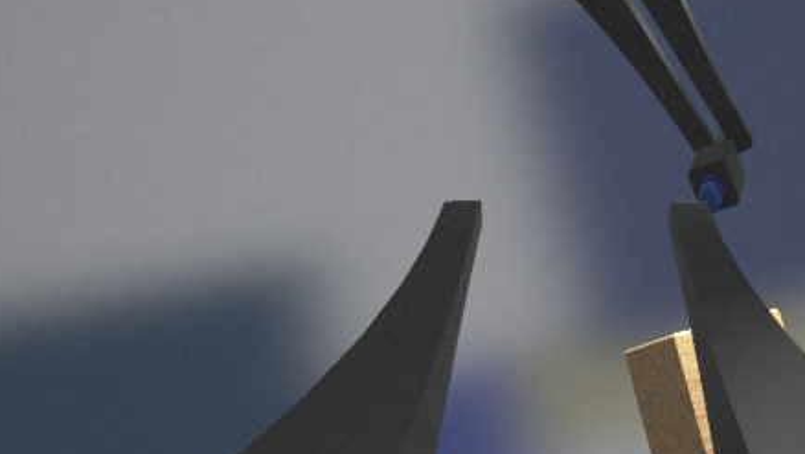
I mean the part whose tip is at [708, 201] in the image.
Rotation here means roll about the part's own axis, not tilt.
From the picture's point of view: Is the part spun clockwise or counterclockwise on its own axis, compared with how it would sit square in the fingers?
clockwise
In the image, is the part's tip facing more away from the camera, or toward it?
toward
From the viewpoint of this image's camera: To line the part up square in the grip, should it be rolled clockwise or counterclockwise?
counterclockwise
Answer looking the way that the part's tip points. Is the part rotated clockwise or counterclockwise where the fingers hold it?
counterclockwise
